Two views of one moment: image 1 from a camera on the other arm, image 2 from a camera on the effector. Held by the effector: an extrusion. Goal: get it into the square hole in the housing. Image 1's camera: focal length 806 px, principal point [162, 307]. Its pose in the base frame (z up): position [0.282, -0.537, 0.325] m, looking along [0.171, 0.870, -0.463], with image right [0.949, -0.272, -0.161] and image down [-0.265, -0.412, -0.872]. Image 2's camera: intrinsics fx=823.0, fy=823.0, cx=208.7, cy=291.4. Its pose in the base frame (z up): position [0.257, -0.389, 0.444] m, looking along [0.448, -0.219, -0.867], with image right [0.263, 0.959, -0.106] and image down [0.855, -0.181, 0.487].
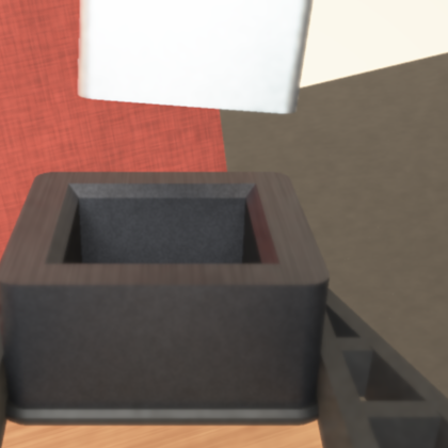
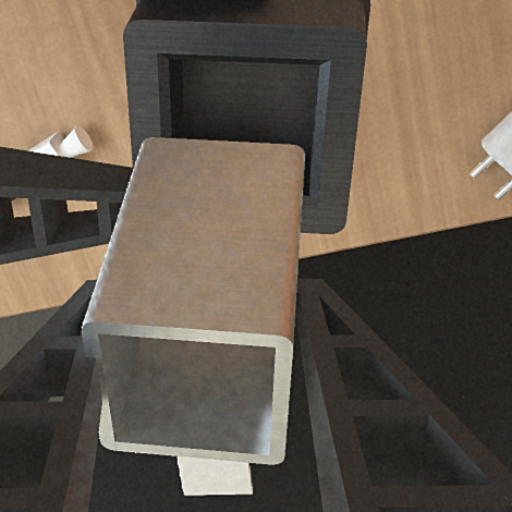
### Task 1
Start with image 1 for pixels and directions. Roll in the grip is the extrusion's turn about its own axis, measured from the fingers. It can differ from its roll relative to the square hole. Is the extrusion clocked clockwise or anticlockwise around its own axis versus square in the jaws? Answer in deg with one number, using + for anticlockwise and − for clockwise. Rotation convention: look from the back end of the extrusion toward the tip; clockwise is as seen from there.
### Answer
1
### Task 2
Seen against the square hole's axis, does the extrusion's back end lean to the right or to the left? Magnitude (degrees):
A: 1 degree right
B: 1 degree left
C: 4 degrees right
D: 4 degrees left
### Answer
C
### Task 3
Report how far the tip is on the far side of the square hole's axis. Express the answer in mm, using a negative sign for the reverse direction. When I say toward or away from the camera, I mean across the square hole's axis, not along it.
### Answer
-1.5
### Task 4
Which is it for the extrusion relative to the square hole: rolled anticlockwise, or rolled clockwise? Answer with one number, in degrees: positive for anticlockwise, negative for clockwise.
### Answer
0
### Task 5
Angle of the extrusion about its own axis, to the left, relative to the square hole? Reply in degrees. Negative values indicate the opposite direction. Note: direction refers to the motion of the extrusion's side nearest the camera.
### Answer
0
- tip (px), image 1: [185, 79]
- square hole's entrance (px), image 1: [162, 219]
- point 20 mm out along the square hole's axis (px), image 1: [162, 98]
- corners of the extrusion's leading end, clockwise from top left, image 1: [93, 51], [271, 65], [298, 114], [76, 97]
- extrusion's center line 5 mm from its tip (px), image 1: [188, 45]
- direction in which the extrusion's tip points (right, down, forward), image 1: [-0.08, 0.87, 0.48]
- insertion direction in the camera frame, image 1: [0.00, 0.88, 0.48]
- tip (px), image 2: [222, 207]
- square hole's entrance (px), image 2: [241, 135]
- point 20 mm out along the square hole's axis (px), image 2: [232, 183]
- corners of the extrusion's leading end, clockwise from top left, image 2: [140, 136], [305, 145], [296, 271], [151, 261]
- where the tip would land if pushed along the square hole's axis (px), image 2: [233, 149]
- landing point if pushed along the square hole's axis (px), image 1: [183, 222]
